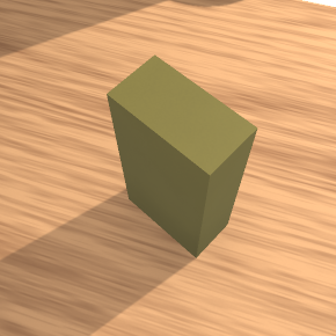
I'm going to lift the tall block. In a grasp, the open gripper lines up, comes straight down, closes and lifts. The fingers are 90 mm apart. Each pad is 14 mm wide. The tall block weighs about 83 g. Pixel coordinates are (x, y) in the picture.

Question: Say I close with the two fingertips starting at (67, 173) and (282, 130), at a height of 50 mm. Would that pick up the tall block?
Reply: Yes.
